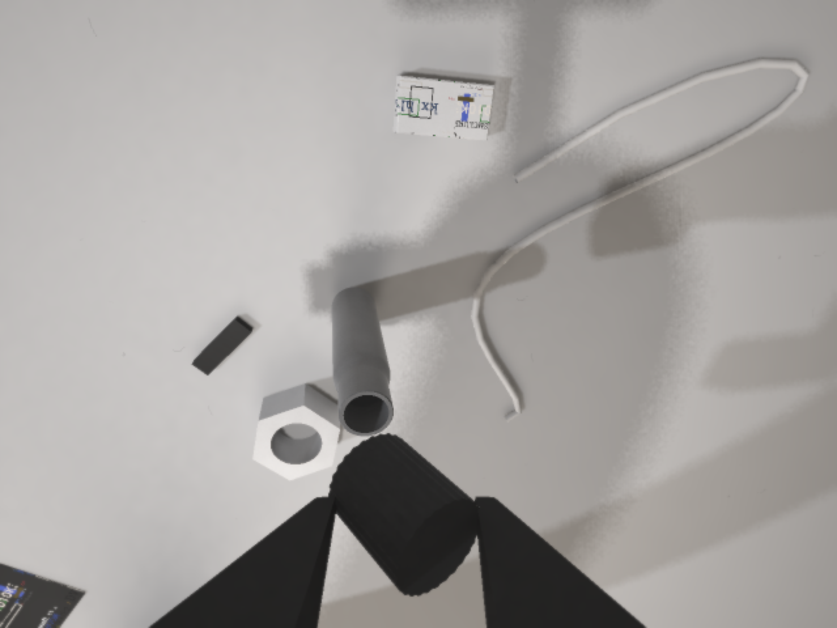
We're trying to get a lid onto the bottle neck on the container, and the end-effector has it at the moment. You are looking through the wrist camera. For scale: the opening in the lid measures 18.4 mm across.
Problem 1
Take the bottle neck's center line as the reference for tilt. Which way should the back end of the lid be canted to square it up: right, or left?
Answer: It should be canted left.
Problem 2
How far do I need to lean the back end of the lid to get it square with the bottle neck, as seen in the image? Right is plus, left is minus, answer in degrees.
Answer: -29°
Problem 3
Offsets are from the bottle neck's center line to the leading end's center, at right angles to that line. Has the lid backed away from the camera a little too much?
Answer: No
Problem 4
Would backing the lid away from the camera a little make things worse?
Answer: No
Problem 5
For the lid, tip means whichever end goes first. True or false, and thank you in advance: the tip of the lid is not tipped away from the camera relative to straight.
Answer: True
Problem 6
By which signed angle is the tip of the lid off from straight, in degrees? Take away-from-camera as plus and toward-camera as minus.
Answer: -3°
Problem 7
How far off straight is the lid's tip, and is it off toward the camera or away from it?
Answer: 3°, toward the camera
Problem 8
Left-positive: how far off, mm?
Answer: 0.8 mm
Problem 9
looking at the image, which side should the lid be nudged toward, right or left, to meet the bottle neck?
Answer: right
